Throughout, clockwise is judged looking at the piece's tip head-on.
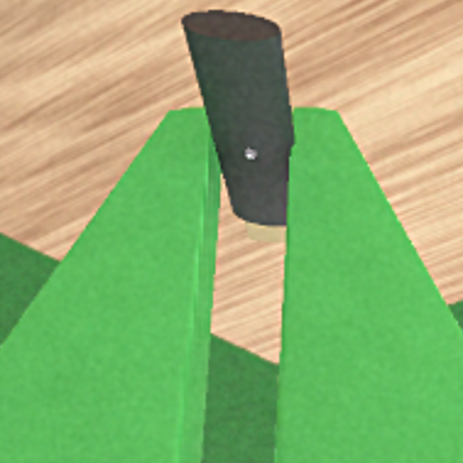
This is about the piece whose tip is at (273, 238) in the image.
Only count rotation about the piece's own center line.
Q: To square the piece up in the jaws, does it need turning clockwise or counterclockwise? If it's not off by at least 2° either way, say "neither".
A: Clockwise
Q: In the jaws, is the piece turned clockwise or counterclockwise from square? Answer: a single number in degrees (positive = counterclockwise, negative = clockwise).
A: 8
